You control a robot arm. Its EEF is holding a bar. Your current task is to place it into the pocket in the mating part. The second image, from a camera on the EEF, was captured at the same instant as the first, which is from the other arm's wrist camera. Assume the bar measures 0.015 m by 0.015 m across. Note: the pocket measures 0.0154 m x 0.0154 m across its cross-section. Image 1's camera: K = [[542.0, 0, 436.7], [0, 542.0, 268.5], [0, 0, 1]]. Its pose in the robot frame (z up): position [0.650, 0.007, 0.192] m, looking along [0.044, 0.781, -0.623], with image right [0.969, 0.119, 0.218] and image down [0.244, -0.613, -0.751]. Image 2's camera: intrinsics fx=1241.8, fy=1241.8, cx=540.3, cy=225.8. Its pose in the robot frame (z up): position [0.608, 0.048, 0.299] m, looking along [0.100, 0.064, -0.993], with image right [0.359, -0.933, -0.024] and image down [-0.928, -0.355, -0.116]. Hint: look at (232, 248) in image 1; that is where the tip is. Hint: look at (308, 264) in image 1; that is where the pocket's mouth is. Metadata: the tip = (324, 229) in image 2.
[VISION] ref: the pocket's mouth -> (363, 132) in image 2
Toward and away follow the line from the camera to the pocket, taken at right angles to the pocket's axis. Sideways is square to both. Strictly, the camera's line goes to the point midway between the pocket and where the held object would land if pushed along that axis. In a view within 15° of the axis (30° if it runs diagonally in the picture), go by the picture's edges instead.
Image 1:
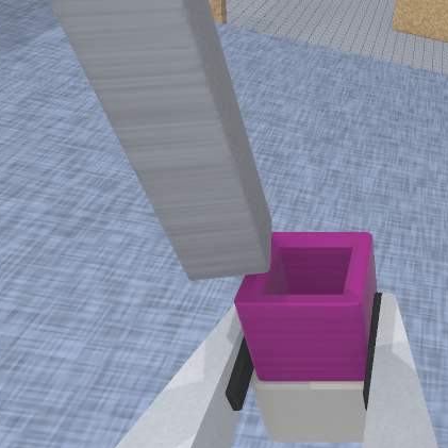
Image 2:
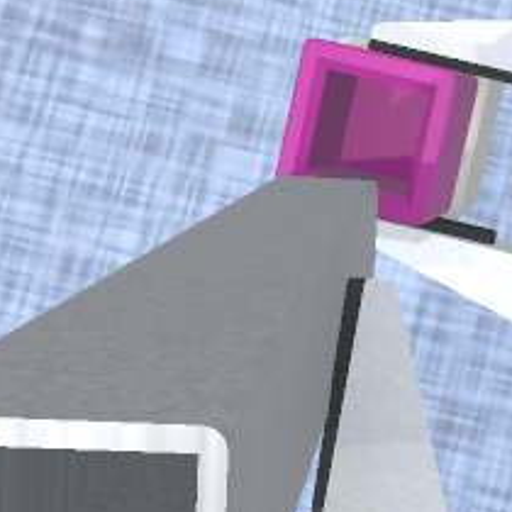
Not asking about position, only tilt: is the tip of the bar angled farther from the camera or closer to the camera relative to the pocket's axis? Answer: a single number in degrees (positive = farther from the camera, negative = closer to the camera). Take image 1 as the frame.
+10
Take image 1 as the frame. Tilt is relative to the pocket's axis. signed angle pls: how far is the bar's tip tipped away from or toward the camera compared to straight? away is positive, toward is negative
+10°
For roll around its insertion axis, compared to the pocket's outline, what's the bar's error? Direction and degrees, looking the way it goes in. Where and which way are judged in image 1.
Counterclockwise 10°
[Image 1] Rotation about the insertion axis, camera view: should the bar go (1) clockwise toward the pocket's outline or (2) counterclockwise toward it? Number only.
1
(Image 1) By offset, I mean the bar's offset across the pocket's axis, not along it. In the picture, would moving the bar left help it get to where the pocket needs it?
No
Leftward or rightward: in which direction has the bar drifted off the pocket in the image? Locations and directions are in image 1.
Leftward
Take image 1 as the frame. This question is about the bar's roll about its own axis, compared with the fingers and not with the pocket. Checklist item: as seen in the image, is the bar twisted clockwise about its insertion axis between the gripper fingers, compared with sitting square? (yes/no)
Yes
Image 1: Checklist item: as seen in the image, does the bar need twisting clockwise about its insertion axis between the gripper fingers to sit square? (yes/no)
No
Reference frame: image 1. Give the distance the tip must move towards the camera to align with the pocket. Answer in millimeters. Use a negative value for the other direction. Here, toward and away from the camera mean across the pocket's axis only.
+7.2
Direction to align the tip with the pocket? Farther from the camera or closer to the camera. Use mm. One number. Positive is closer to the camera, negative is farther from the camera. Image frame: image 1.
+7.2
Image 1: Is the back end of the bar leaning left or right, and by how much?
Left, 3°
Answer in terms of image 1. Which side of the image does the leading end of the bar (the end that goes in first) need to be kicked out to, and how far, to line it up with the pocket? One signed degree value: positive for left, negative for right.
3°
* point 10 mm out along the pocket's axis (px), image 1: (300, 221)
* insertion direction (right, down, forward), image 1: [0.00, 0.79, 0.62]
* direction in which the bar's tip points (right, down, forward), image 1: [-0.02, 0.66, 0.75]
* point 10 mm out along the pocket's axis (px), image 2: (346, 133)
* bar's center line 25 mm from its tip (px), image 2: (306, 252)
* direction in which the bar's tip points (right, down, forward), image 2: [-0.08, -0.11, 0.99]
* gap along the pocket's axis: 2.5 mm
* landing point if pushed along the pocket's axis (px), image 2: (329, 227)
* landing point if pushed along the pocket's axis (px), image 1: (235, 258)
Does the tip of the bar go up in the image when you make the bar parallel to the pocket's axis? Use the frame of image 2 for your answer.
no
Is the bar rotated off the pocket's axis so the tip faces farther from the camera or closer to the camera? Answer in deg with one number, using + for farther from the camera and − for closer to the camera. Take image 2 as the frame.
+10
